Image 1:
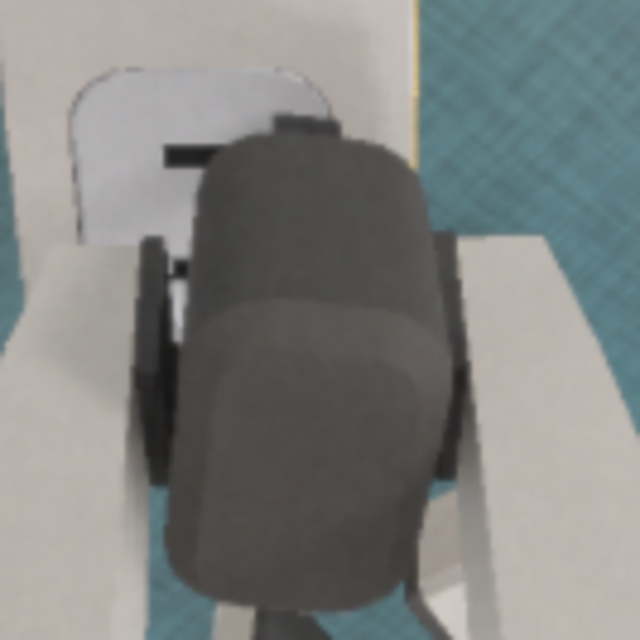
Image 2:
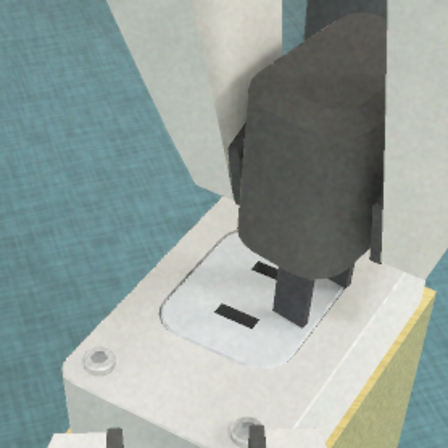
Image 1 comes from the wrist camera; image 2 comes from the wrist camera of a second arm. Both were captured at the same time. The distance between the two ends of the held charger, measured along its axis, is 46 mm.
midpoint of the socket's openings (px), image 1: [205, 213]
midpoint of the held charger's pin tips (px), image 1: [297, 180]
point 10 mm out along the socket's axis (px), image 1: [198, 268]
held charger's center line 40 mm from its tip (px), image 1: [302, 436]
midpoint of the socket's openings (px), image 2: [255, 294]
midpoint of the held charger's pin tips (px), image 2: [311, 298]
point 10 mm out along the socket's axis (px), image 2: [258, 250]
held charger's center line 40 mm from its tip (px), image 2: [345, 98]
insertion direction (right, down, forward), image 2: [0.00, 0.66, 0.75]
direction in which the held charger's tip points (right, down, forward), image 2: [-0.03, 0.65, 0.76]
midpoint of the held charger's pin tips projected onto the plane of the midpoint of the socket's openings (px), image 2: [311, 300]
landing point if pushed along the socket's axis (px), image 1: [297, 178]
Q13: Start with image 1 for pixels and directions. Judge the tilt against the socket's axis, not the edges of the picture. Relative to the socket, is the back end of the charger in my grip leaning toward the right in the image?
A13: Yes
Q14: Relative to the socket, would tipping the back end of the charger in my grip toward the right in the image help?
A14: No
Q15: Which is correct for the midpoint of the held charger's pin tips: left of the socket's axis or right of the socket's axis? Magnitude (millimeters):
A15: right, 8.5 mm
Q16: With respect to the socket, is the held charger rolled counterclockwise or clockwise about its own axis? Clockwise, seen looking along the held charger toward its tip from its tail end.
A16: clockwise
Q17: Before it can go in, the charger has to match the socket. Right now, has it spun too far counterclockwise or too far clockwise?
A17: clockwise
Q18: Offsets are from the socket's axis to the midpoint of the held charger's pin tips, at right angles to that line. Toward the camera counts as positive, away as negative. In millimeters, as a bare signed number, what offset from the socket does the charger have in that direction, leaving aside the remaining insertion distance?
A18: 4.8
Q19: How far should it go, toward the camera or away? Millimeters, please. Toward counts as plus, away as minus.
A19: -4.8 mm
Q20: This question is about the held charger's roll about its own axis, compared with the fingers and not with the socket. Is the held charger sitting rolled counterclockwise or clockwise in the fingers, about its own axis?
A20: clockwise
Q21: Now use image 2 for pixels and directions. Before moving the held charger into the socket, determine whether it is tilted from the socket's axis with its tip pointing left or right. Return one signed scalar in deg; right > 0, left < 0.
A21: -2
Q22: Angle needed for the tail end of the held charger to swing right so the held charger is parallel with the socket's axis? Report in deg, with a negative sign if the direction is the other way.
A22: -2
